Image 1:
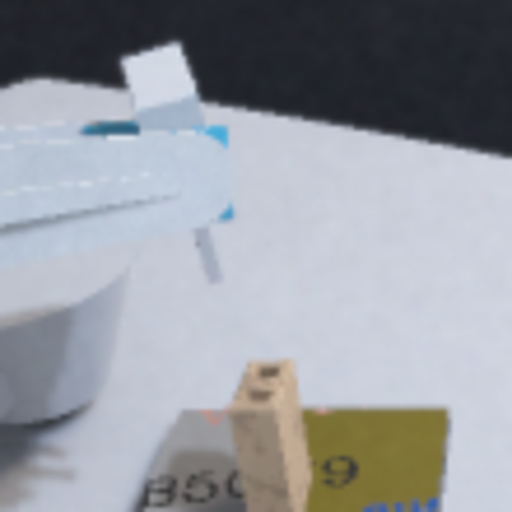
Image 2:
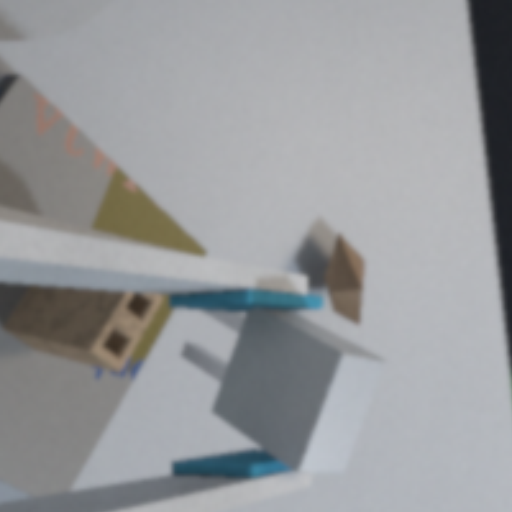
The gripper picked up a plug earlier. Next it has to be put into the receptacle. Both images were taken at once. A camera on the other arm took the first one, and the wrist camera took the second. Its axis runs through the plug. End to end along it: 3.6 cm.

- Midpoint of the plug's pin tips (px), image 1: [210, 264]
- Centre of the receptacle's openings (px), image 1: [261, 383]
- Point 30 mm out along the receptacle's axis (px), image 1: [235, 223]
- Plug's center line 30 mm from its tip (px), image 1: [166, 108]
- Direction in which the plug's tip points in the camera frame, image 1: [0.13, 0.70, 0.70]
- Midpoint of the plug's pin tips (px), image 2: [197, 326]
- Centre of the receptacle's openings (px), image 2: [128, 323]
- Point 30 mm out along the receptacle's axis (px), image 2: [248, 349]
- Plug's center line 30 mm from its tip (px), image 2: [315, 398]
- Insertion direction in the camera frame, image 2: [-0.82, -0.14, 0.56]
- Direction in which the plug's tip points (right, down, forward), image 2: [-0.70, -0.34, 0.63]
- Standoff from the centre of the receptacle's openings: 23.0 mm
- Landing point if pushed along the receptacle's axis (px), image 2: [107, 307]
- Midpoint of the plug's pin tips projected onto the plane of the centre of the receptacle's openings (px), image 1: [231, 383]
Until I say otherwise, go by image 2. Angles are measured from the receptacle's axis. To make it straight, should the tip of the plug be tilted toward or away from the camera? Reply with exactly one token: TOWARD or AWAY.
TOWARD
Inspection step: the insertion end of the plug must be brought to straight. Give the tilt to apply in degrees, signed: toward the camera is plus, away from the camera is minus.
6°
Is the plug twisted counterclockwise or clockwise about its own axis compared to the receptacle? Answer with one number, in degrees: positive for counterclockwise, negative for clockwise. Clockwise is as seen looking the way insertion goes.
+23
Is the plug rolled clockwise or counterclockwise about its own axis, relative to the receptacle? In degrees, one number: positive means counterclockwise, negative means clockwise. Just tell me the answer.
+23
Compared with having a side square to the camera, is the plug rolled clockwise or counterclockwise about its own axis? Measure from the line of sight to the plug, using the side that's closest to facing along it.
Counterclockwise
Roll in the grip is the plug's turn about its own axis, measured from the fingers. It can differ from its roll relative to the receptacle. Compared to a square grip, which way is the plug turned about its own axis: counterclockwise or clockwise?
Clockwise
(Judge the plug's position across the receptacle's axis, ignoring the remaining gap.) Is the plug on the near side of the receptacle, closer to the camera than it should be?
Yes
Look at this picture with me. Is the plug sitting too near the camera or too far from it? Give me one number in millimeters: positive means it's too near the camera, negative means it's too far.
+5.0 mm
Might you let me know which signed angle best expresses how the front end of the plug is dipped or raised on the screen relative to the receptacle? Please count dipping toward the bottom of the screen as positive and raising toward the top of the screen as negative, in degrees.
-13°
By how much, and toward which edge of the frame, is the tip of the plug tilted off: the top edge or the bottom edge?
13° toward the top edge
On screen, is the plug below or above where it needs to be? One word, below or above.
above
